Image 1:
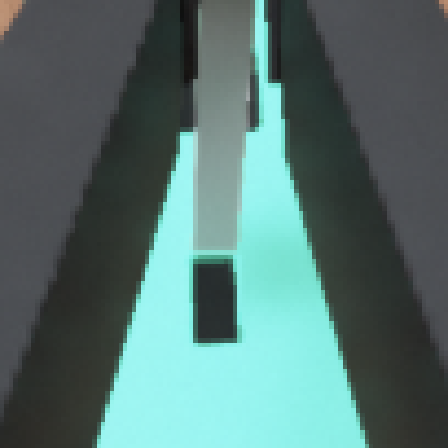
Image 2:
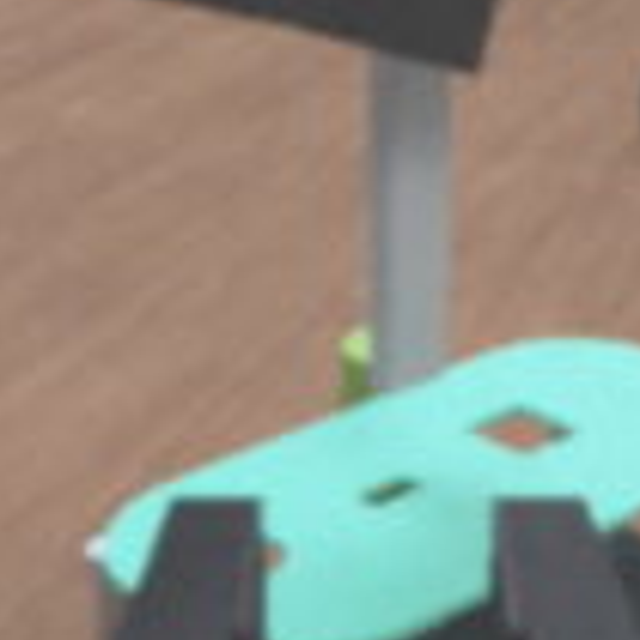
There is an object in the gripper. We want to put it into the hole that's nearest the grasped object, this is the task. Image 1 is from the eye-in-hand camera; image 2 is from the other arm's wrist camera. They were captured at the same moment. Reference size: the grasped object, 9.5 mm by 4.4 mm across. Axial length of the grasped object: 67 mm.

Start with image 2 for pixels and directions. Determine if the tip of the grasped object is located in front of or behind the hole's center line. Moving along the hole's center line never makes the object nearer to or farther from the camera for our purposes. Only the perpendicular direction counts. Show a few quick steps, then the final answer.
Image 2: lower end at [405, 384], hole at [390, 488]
Image 1: lower end at [215, 209], hole at [214, 297]
Let g be the gap along the axis, d the offset away from image 2's camera, and s the offset to the right in image 2
s ≈ 1.8 mm
In image 2 it looks 13.5 mm out along the axis: 0.88 g + 0.47 d = 13.5
In image 1 it looks -0.5 mm across the axis (right is positive): -0.77 d + 0.64 s = -0.5
Solving: g = 14.2 mm, d = 2.1 mm
So: behind
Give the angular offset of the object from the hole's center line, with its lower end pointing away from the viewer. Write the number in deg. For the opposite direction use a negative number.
0
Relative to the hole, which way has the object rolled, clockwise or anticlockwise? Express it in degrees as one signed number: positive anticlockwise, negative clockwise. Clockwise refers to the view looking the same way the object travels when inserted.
-3
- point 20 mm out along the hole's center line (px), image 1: [219, 206]
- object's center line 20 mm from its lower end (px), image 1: [220, 103]
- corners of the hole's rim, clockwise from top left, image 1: [190, 254], [235, 253], [240, 341], [193, 343]
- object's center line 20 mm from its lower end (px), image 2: [408, 236]
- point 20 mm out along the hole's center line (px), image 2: [392, 349]
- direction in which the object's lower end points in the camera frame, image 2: [-0.01, 0.85, 0.53]
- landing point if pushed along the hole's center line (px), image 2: [404, 481]
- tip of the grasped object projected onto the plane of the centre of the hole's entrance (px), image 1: [211, 272]
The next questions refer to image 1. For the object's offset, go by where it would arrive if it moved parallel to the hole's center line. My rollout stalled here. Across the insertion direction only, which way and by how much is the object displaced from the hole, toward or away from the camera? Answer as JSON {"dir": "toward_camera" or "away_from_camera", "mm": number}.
{"dir": "away_from_camera", "mm": 2.7}
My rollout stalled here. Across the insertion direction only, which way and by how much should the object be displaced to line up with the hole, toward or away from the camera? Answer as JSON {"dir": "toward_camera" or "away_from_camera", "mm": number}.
{"dir": "toward_camera", "mm": 2.7}
